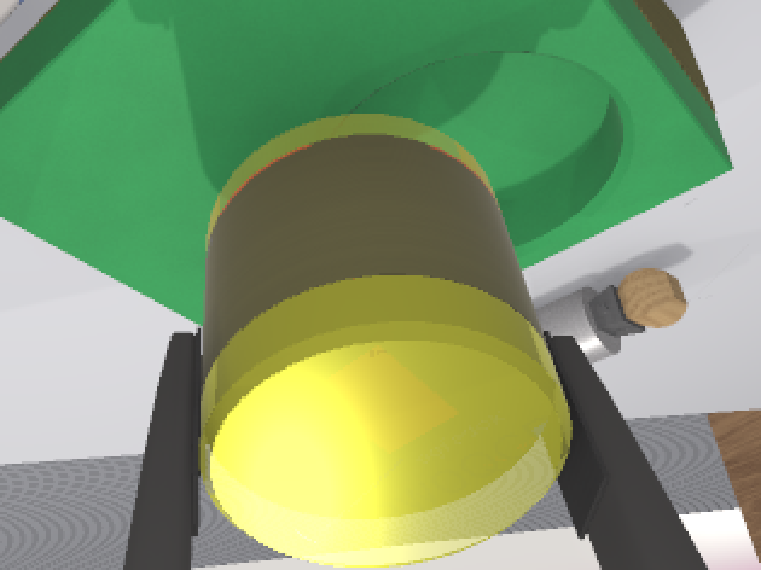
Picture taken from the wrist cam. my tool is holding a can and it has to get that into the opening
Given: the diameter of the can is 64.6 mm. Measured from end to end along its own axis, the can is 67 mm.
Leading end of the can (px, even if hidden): [350, 240]
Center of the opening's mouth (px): [468, 176]
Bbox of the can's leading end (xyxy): [217, 118, 486, 339]
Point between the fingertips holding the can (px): [368, 359]
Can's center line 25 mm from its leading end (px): [360, 312]
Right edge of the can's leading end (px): [487, 214]
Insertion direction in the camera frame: [0.00, -0.87, 0.49]
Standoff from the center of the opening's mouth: 16.1 mm
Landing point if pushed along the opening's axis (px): [345, 186]
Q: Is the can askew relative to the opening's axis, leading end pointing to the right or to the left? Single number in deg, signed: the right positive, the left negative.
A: -3
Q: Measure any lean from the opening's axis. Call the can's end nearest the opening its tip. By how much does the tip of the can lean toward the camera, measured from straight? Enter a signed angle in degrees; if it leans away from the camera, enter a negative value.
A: -15°
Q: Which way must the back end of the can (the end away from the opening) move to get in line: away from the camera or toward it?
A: Away from the camera
